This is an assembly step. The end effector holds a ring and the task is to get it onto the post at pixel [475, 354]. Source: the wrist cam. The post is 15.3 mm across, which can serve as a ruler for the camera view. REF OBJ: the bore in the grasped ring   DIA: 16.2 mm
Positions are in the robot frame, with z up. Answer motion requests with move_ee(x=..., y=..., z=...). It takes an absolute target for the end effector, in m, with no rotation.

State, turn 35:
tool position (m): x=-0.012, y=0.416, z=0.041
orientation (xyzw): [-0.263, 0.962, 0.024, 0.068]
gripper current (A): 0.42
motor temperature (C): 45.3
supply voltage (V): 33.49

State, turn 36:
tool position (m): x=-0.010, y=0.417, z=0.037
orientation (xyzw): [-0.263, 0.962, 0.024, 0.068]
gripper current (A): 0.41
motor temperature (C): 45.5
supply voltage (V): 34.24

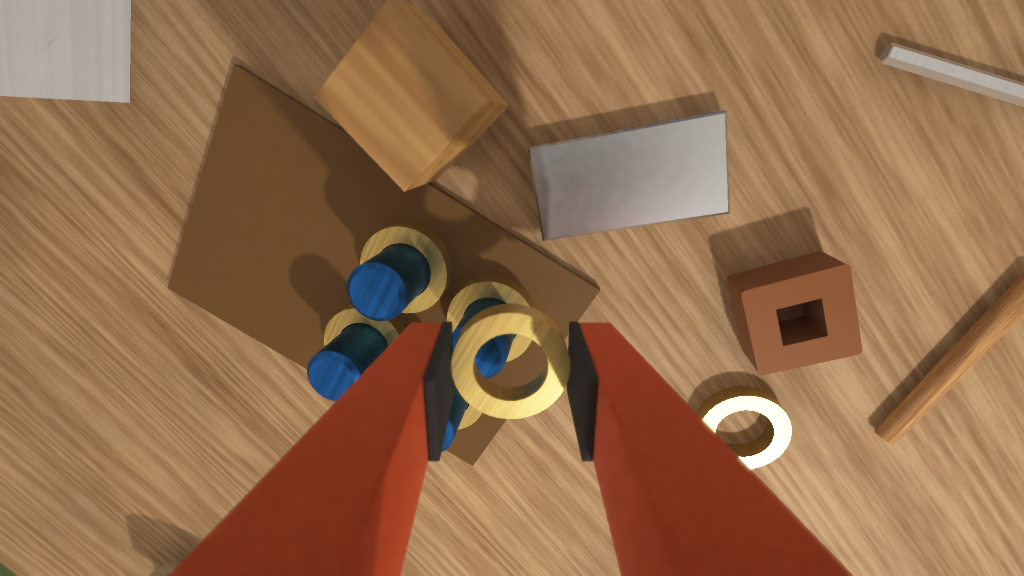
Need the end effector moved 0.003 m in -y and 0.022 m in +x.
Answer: move_ee(x=0.012, y=0.414, z=0.037)
